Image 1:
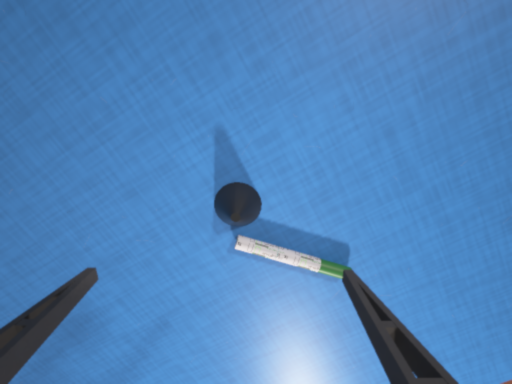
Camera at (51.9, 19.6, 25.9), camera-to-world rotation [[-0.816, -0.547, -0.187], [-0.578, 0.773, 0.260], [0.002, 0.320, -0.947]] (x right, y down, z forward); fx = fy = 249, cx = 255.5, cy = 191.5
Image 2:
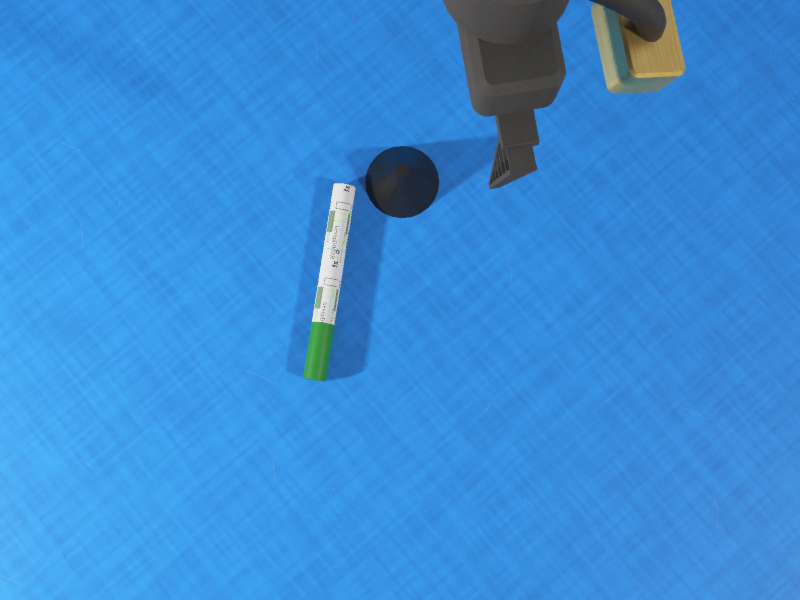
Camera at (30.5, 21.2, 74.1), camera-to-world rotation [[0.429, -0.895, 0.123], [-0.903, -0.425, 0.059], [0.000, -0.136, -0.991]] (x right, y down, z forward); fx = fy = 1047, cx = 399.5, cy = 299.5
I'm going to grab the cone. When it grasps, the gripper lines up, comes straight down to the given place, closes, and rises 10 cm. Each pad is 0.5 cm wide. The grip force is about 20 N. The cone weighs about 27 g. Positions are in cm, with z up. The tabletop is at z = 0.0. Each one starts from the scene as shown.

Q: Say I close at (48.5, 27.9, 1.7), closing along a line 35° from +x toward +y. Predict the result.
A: A finger catches its edge, and pushes it aside.

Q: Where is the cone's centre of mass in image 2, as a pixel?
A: (402, 178)

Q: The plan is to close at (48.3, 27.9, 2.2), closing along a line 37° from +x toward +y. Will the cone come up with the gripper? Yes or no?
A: No
